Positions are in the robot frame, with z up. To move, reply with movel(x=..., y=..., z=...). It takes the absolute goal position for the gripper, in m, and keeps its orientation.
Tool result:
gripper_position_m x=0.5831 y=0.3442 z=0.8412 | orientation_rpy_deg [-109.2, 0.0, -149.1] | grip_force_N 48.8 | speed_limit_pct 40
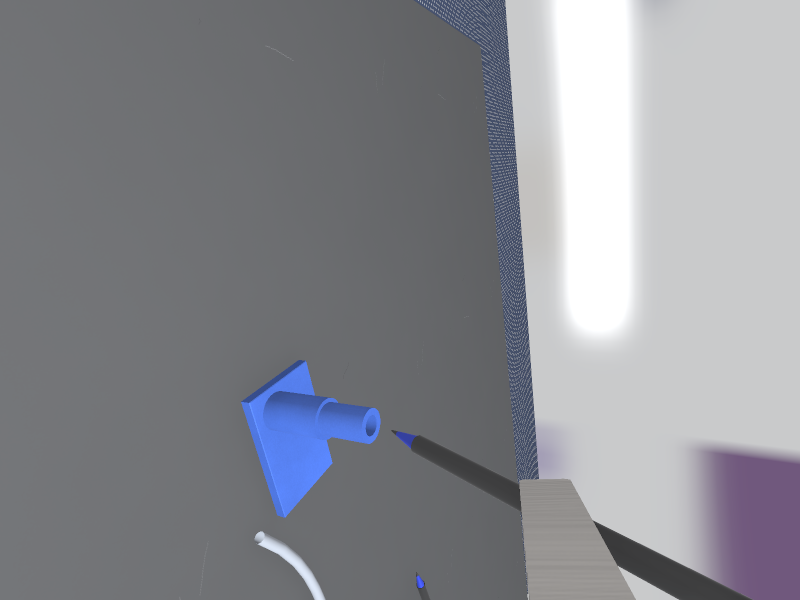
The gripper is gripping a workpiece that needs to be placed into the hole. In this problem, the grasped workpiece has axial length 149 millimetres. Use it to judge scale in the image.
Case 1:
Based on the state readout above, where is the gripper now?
x=0.5831 y=0.3442 z=0.8412
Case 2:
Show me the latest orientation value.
[-109.2, 0.0, -149.1]
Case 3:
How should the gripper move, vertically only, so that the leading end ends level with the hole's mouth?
movel(x=0.5831, y=0.3442, z=0.8295)
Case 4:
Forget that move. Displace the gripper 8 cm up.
movel(x=0.5831, y=0.3442, z=0.9212)
